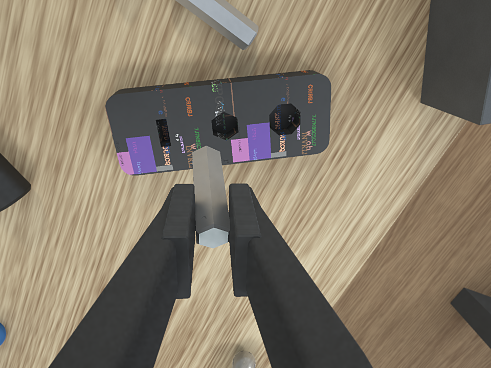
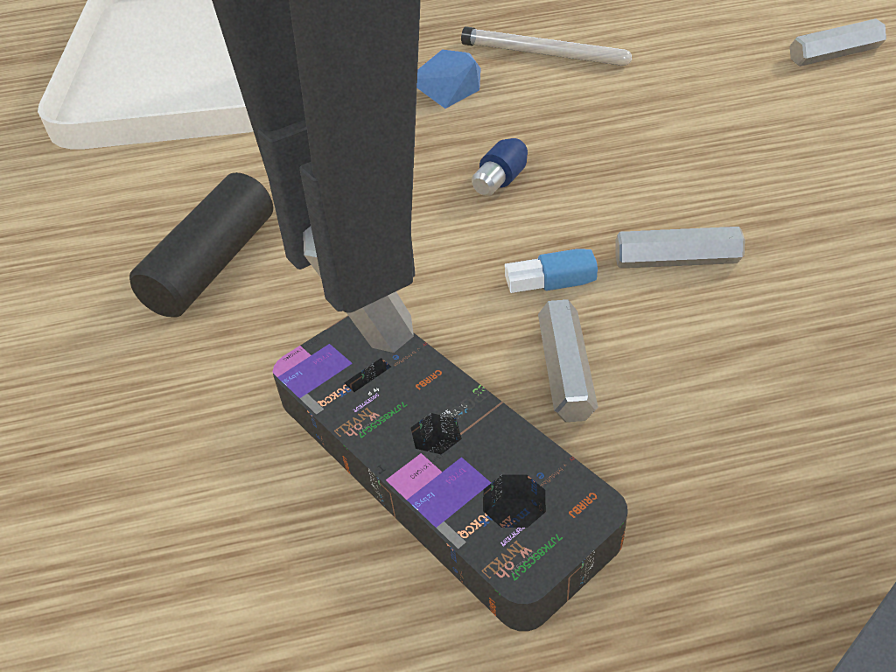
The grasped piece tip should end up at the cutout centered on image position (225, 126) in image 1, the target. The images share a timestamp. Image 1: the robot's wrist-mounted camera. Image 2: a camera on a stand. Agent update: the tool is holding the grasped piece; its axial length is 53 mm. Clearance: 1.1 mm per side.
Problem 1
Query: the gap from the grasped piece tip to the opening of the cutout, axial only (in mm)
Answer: 42
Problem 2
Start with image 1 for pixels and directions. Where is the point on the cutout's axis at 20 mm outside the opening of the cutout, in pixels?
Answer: (227,136)
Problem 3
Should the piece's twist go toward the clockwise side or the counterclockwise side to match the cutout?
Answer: counterclockwise
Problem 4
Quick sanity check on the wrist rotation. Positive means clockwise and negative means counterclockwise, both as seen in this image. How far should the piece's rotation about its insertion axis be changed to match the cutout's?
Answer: -7°
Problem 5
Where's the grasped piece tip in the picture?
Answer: (206,156)
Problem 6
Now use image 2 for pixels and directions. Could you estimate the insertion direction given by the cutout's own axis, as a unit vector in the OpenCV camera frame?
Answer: [0.06, 0.70, 0.71]
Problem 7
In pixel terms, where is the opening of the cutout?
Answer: (436,433)
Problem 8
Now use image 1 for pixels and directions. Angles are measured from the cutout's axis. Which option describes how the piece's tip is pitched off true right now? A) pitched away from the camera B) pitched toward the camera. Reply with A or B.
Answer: B
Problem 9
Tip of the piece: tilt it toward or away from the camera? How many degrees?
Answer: Away, 18°
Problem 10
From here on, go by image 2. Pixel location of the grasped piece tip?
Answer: (392,333)
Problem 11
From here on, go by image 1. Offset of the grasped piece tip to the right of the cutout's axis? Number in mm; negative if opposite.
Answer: -13
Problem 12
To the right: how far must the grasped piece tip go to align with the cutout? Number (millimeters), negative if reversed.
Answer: +13
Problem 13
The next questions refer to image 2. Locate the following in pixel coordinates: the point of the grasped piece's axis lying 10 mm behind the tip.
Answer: (381,317)
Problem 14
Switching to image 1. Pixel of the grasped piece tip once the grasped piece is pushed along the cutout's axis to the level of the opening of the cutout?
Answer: (204,132)
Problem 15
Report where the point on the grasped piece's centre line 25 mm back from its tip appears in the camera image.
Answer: (209,190)
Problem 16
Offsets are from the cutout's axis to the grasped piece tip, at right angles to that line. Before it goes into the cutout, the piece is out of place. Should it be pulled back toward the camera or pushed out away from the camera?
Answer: Pulled back
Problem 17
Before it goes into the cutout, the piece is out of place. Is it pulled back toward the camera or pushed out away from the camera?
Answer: Pushed out
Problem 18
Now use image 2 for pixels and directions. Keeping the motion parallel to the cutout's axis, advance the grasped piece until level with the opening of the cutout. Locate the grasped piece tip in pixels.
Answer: (405,416)
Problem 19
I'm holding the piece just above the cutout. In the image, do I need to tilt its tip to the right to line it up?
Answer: No
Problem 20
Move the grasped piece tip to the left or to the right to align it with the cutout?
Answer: Right
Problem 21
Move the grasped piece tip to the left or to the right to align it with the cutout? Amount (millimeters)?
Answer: 10 mm right
